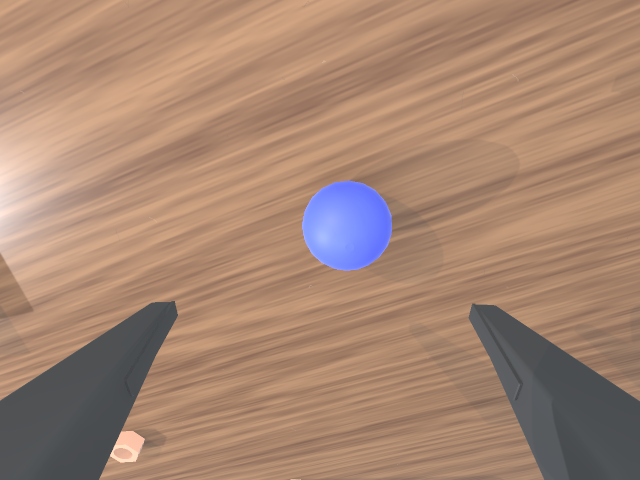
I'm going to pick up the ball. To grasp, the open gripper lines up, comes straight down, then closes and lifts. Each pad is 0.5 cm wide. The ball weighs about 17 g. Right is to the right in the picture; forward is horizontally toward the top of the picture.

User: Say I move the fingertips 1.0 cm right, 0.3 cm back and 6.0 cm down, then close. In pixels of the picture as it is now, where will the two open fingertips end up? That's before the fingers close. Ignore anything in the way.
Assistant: (252, 224) and (439, 225)

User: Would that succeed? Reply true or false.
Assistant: true
